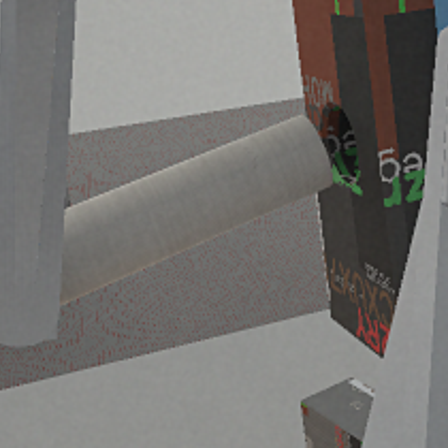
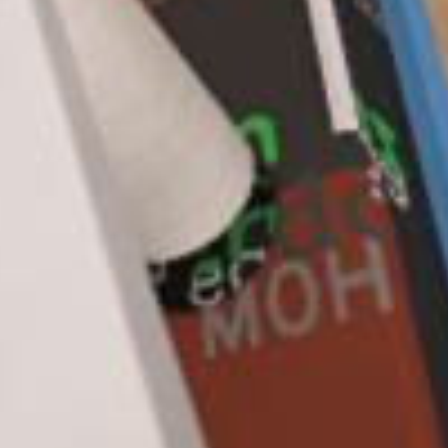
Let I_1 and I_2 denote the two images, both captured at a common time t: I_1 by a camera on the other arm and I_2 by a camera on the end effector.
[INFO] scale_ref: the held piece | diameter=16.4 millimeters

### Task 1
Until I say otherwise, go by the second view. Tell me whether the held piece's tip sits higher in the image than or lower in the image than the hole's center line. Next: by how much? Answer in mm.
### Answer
higher, 1.4 mm
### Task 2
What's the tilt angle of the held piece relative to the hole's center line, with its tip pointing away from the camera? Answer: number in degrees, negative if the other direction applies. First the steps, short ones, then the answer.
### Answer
If it were straight, the held piece would be seen about 43° from end-on
It's seen about 51° from end-on
Its rear end leans 51 - 43 = 8° away from the camera, so its tip points towards the camera
So: -8
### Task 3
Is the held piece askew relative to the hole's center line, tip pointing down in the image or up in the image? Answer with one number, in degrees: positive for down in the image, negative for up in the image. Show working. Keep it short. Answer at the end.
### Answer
Tip at [177, 189]
10 mm back along its center line: [121, 119]
If it were straight, that would be at [117, 137]
The difference has a component of 16.0 px up in the image
At about 10.62 px/mm, that's 16.0 / 10.62 = 1.5 mm
Its rear end leans asin(1.5 / 10) = 9° that way, so its tip points down in the image
So: 9
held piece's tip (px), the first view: [314, 150]
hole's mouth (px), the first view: [338, 146]
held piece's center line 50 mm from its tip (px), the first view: [70, 253]
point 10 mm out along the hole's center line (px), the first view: [293, 156]
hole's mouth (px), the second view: [190, 220]
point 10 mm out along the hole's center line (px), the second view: [132, 169]
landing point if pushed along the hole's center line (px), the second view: [204, 213]
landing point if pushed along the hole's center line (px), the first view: [335, 145]
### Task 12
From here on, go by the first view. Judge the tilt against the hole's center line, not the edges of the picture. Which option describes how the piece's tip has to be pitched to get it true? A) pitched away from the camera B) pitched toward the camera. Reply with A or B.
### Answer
A
